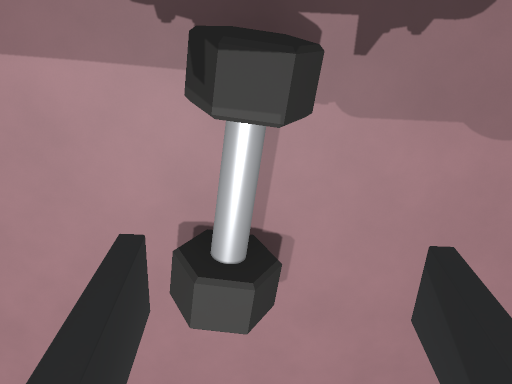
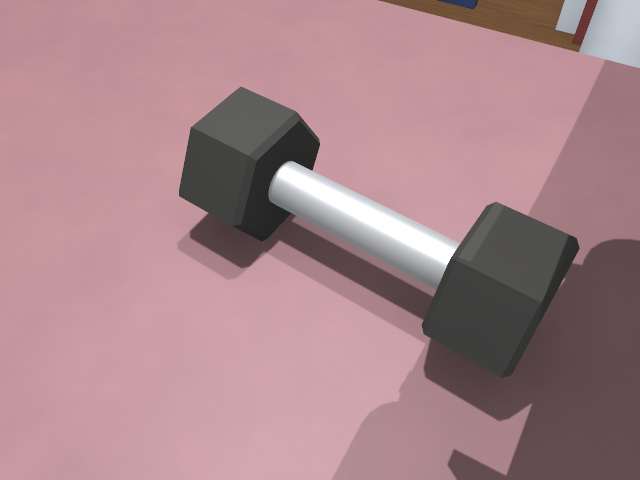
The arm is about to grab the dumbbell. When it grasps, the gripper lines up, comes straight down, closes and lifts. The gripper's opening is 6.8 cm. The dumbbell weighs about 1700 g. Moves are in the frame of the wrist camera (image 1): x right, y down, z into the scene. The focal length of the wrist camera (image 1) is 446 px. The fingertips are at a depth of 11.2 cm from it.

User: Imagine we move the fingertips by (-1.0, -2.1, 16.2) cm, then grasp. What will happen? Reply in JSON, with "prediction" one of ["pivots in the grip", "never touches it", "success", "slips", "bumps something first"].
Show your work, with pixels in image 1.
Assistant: Open fingertips: (195, 190) and (306, 195)
Their height above the table: 4.0 cm
Way in: clear.
The fingers overlap it by 0.4 cm from their tips.
They meet a corner or a slope.
That's too steep for friction to hold.
Answer: {"prediction": "slips"}
